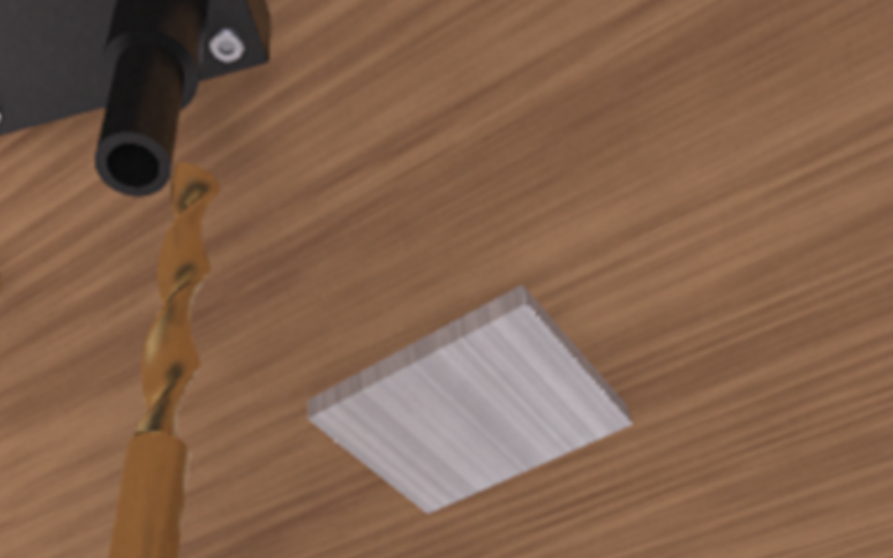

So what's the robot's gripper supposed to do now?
Move the held cutter 8 mm to the left and 3 mm away from the viewer. Then guide it straight in.
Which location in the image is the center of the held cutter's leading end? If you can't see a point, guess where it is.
(197, 176)
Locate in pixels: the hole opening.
(132, 165)
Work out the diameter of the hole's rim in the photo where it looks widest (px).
55
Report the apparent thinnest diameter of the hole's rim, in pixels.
43
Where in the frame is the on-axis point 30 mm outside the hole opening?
(102, 326)
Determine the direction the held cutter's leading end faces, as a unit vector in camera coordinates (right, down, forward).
[0.00, -0.76, 0.65]
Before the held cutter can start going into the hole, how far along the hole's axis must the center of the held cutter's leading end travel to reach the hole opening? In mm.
3 mm
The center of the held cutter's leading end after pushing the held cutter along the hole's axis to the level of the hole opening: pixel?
(199, 162)
